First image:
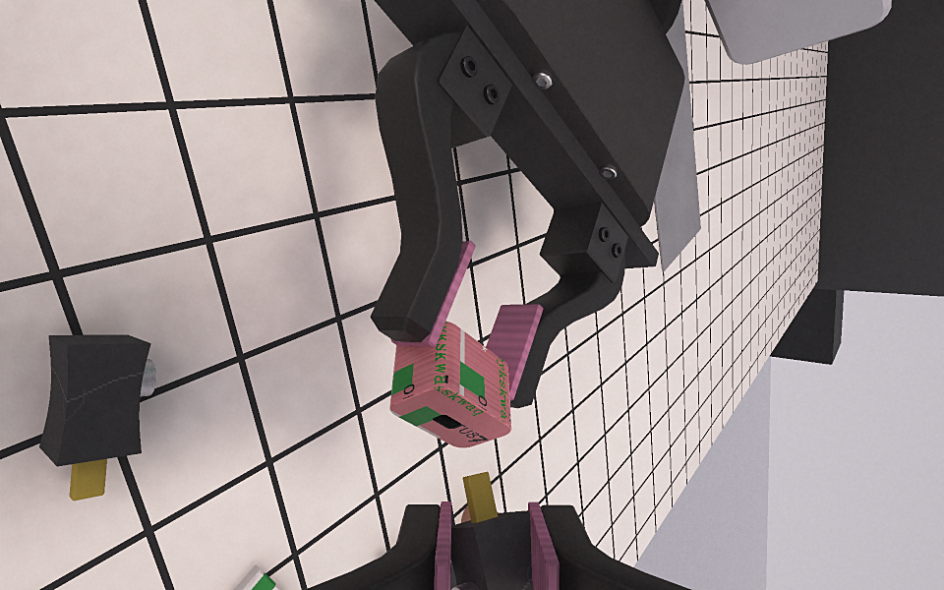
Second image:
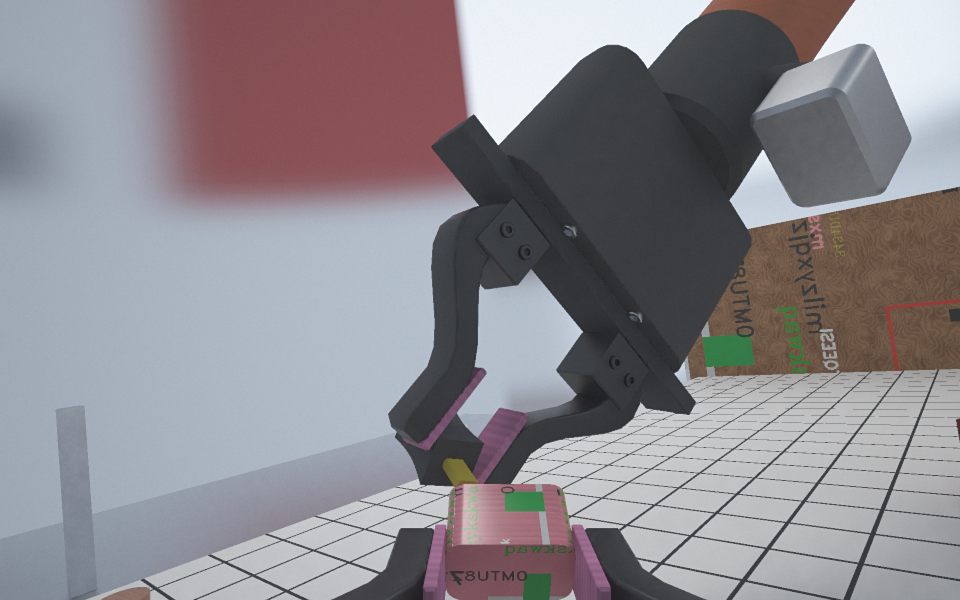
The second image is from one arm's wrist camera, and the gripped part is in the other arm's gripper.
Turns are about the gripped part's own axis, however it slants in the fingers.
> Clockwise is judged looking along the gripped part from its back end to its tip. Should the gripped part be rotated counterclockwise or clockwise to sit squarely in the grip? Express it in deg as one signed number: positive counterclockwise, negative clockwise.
+30.3
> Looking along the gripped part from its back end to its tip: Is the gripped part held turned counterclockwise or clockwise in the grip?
Clockwise
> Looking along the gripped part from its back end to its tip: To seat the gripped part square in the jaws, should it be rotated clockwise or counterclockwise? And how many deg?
30.3 degrees counterclockwise
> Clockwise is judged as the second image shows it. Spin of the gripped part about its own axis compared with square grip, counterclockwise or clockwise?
Counterclockwise
